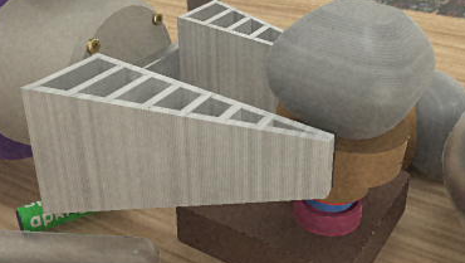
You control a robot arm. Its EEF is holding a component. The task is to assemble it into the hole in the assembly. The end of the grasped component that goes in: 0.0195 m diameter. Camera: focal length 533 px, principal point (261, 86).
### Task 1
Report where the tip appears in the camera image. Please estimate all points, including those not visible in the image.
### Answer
(326, 196)
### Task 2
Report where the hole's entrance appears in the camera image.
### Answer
(328, 195)
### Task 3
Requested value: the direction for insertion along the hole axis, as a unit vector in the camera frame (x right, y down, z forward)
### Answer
[-0.02, 0.92, 0.40]
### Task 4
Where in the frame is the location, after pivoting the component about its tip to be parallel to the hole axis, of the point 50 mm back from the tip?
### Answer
(339, 45)
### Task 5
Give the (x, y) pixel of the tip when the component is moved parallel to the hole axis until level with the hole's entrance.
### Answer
(325, 208)
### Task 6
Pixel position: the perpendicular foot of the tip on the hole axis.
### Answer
(329, 184)
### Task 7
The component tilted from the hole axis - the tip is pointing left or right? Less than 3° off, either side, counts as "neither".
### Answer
left
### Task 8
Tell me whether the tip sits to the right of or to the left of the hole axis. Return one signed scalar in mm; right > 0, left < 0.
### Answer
-0.6
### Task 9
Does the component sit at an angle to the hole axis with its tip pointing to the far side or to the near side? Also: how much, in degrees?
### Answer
0°
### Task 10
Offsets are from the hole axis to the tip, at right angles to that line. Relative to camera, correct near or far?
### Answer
Far
